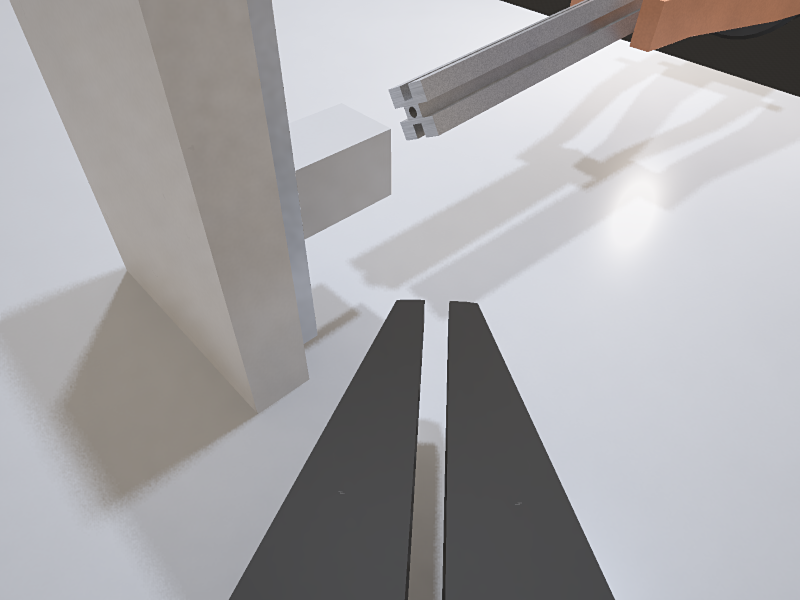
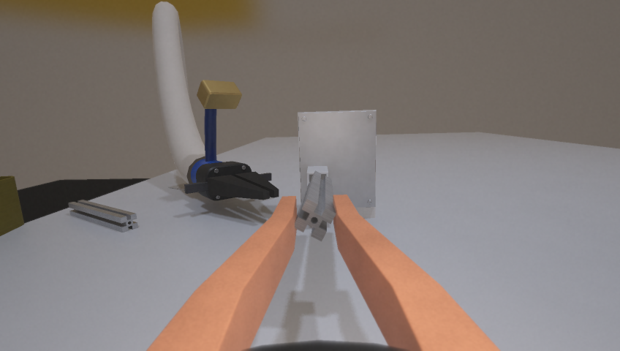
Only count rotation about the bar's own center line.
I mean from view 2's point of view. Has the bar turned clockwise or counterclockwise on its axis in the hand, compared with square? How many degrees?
clockwise, 28.1°
